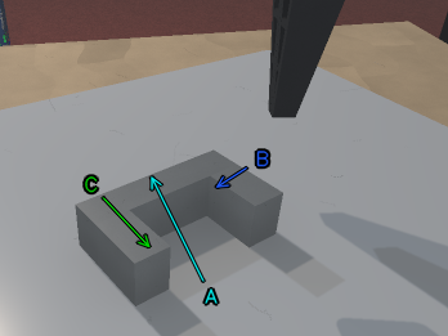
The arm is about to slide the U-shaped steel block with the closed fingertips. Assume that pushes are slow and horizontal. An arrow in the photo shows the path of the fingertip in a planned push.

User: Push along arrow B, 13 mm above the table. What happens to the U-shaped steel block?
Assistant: It slides along with almost no turn.
